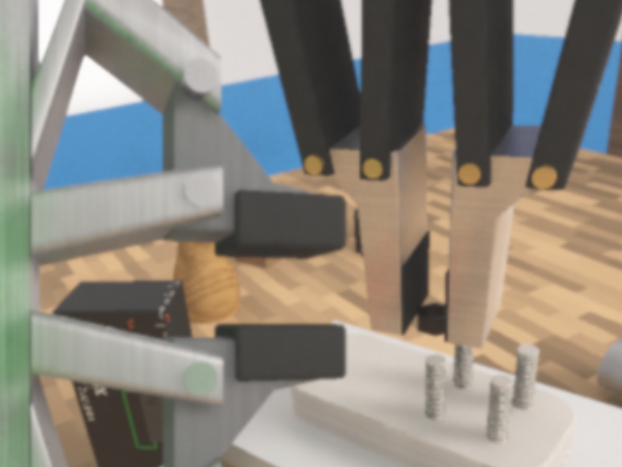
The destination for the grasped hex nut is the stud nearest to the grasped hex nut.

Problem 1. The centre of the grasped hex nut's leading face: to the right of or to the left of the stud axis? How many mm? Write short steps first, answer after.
Lower end at (435,327), stud at (435,359)
Gap along the axis ≈ 11.2 mm
Pushed straight on, it lands at (434,361)
Its miss has a component of 1.6 px to the left
Scale that way ≈ 3.61 px/mm
Offset = 1.6 / 3.61 = 0.4 mm
Answer: Left, 0.4 mm
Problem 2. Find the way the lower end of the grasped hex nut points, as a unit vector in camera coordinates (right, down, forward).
[0.08, 0.89, 0.45]
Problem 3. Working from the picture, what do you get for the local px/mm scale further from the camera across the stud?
1.9
